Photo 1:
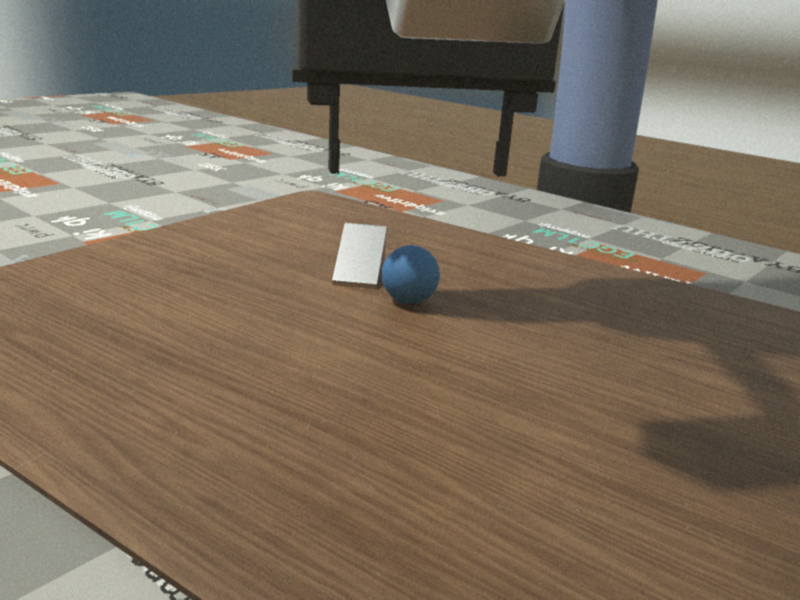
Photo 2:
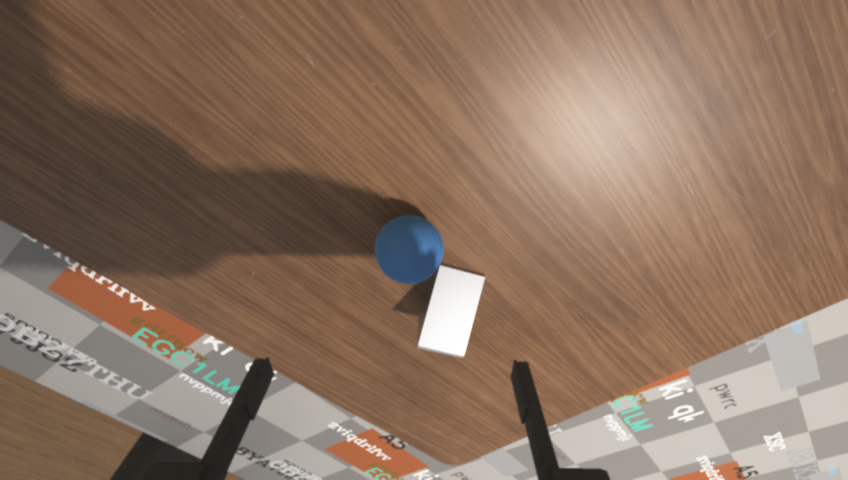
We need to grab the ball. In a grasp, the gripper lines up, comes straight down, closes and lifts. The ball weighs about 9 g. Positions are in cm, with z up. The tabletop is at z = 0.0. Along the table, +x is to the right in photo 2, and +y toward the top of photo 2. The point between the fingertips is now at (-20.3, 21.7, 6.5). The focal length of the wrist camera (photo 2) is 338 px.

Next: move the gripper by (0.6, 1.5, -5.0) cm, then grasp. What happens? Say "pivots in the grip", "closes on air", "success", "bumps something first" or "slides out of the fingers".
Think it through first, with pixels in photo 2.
Open fingertips: (320, 251) and (506, 252)
Their height above the table: 1.5 cm
Way in: clear.
The fingers overlap it by 1.5 cm from their tips.
Width at the pads: 3.0 cm
Once gripped, the pads press on it head-on.
Weight: about 9 g
Center of mass: (409, 249), 0.1 cm horizontally from the middle of where it's gripped
The pads can hold that.
Answer: success
